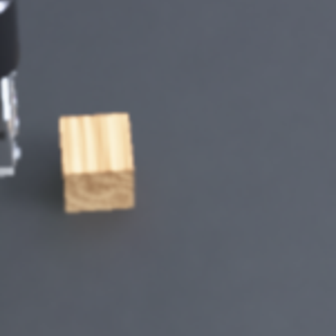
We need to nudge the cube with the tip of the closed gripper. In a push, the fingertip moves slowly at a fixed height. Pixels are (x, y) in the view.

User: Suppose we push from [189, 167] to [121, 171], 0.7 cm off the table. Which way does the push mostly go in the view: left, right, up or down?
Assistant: left

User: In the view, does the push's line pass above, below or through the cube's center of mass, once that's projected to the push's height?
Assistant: Through it

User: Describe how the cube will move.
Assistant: It slides along with almost no turn.
